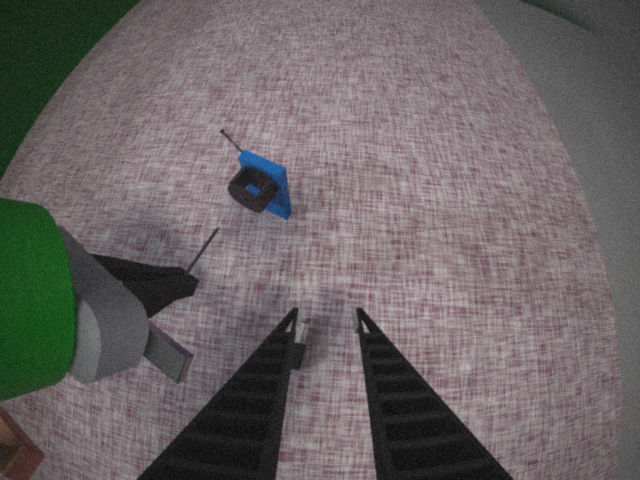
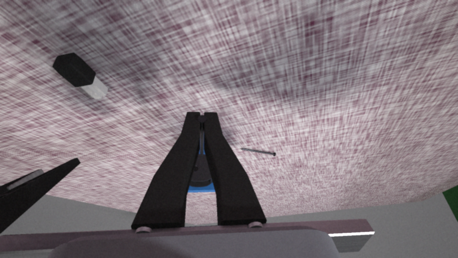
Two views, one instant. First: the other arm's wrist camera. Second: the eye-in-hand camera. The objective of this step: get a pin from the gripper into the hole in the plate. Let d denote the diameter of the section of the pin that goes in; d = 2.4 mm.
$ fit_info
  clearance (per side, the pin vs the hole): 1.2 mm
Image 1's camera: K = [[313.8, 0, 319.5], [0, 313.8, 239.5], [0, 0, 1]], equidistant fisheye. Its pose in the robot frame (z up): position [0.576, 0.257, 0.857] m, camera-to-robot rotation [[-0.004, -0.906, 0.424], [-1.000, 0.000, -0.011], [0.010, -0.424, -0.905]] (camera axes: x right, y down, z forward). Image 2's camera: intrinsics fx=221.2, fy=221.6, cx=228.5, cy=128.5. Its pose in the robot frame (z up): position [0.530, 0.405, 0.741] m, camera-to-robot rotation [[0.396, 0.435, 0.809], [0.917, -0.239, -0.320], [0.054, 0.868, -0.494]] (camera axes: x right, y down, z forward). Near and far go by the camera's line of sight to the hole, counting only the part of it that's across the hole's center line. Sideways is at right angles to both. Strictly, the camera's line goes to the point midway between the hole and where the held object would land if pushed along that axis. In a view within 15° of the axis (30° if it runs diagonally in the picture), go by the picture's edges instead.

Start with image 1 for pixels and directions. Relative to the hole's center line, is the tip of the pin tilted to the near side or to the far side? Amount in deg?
near side, 1°

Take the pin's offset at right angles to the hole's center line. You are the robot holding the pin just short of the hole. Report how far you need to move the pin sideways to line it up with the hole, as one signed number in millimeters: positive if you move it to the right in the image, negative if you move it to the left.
+4.9 mm

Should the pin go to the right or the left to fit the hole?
It should go to the right.
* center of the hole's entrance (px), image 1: [248, 200]
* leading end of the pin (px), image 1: [219, 226]
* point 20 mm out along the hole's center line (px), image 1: [231, 222]
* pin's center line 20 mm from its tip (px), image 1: [202, 250]
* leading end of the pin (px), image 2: [201, 156]
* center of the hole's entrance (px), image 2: [195, 168]
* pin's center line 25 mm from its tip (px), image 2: [201, 141]
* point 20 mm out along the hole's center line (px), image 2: [194, 160]
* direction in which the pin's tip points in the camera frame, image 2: [-0.11, 0.52, 0.85]
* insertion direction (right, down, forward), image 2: [-0.12, 0.50, 0.86]
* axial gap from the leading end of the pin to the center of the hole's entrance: 27.0 mm
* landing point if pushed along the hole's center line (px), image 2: [201, 168]
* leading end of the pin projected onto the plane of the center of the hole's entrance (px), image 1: [241, 197]

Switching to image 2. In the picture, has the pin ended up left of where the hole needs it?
No
